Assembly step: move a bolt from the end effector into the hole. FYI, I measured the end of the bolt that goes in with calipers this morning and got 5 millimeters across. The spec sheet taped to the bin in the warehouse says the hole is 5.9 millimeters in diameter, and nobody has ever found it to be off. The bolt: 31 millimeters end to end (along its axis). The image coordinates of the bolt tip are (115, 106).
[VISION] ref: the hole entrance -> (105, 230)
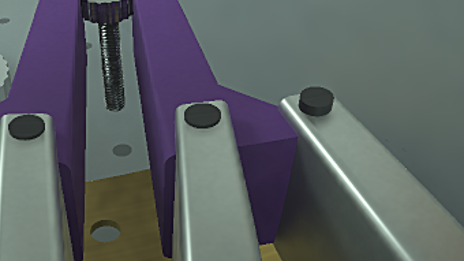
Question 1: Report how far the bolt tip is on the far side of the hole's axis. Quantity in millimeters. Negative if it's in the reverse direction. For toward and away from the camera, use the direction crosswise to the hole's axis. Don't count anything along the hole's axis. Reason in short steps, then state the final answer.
Tip at (115, 106), hole at (105, 230)
Gap along the axis ≈ 4.6 mm
Pushed straight in, it lands at (116, 120)
Its miss has a component of 108.2 px further from the camera
Scale that way ≈ 3.08 px/mm
Offset = 108.2 / 3.08 = 35.1 mm
So: +35.1
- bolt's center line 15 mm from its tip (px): (111, 53)
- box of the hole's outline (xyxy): [90, 219, 120, 242]
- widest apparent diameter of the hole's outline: 31 px
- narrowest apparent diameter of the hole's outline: 22 px
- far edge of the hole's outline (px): (105, 219)
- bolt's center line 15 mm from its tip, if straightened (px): (111, 54)
